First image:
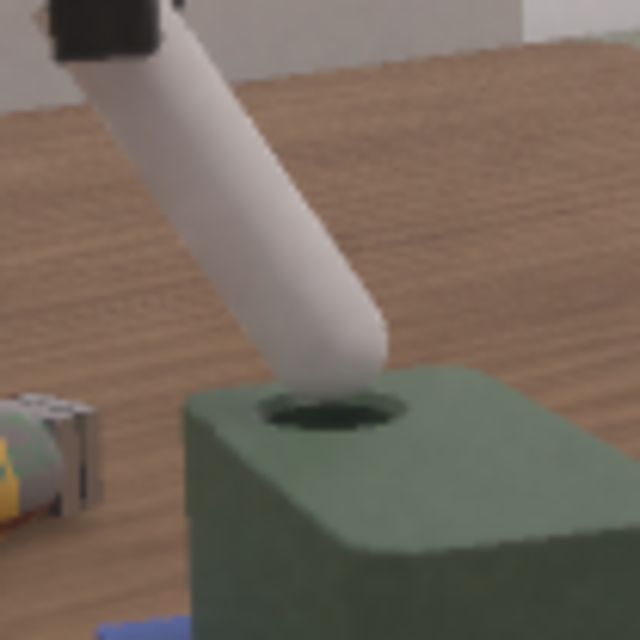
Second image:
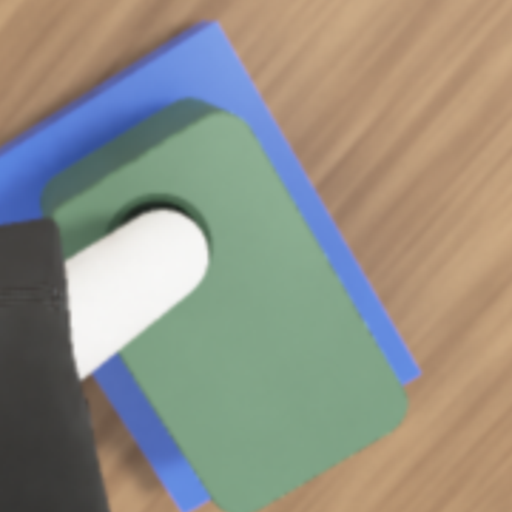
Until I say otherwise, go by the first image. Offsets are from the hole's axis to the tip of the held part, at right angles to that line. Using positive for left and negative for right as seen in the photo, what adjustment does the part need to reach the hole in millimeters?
+3.2 mm
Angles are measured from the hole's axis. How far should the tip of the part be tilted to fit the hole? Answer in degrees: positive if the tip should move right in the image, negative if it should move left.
-32°
